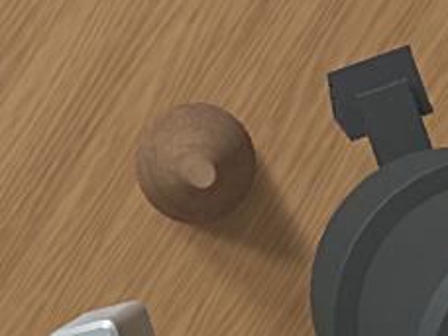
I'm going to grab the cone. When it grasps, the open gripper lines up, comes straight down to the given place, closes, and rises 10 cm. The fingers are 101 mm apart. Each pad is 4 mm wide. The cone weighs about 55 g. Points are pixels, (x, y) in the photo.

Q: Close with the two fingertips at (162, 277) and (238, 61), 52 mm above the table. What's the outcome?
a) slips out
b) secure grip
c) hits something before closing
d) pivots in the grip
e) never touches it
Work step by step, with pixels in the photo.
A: Way in: clear.
The fingers overlap it by 31 mm from their tips.
Width at the pads: 28 mm
Once gripped, the pads press on it about 15° from head-on.
Weight: about 55 g
Center of mass: (197, 166), 0 mm horizontally from the middle of where it's gripped
The pads can hold that.
Answer: b
